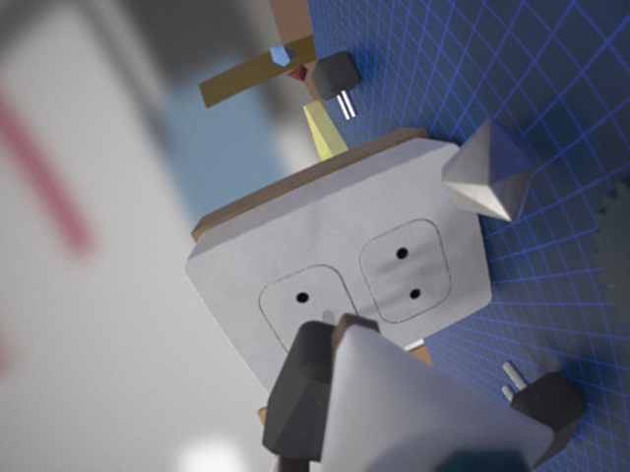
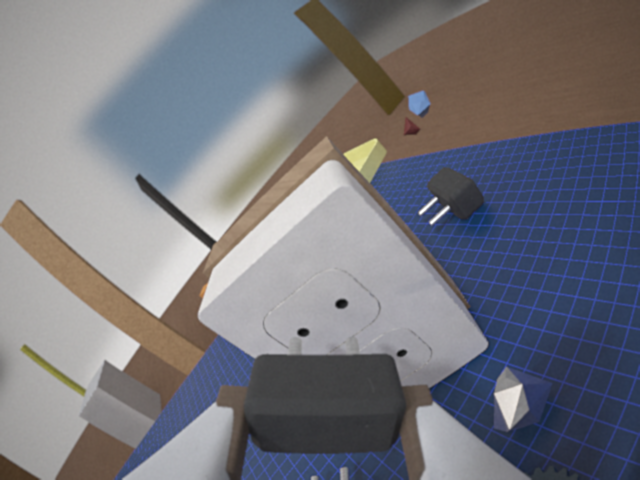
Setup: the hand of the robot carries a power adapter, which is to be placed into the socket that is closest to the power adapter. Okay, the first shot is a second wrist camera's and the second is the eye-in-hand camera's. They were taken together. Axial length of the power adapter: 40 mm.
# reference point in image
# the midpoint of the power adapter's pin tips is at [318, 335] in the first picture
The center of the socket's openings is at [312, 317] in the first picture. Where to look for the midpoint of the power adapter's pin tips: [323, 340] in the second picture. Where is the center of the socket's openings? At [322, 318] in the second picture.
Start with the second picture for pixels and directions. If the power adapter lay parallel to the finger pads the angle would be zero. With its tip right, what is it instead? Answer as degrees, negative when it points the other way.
0

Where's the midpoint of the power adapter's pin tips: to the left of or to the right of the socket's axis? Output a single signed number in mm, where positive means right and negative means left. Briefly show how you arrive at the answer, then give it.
Tip at [323, 340], socket at [322, 318]
Gap along the axis ≈ 10.9 mm
Pushed straight in, it lands at [321, 320]
Its miss has a component of 1.1 px left
Scale that way ≈ 2.74 px/mm
Offset = 1.1 / 2.74 = 0.4 mm
Answer: -0.4

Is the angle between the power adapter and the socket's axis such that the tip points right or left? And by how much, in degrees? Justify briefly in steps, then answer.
Tip at [323, 340]
30 mm back along its center line: [324, 407]
If it were straight, that would be at [333, 413]
The difference has a component of 7.6 px left
At about 3.64 px/mm, that's 7.6 / 3.64 = 2.1 mm
Its back end leans asin(2.1 / 30) = 4° that way, so its tip points right
Answer: right, 4°

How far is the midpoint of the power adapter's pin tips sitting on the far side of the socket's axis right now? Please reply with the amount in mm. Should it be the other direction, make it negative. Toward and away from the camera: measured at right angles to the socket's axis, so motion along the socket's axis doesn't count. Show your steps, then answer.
The second picture: tip at [323, 340], socket at [322, 318]
The first picture: tip at [318, 335], socket at [312, 317]
Let g be the gap along the axis, d the offset away from the second picture's camera, and s the offset to the right in the second picture
s ≈ -0.4 mm
In the second picture it looks 7.7 mm out along the axis: 0.65 g + 0.76 d = 7.7
In the first picture it looks 0.6 mm across the axis (right is positive): 0.92 d + 0.4 s = 0.6
Solving: g = 10.9 mm, d = 0.8 mm
Answer: 0.8

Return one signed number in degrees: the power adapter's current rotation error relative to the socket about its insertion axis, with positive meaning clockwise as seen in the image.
43

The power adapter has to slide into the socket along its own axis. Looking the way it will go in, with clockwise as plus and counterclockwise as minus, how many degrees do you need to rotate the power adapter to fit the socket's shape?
-43°
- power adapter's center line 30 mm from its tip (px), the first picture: [319, 401]
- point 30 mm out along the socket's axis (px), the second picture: [330, 382]
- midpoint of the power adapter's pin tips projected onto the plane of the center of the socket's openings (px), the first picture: [314, 318]

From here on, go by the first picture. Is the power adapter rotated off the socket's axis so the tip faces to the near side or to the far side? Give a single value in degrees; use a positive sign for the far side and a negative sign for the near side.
-1

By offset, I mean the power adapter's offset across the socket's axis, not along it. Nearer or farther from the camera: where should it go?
nearer
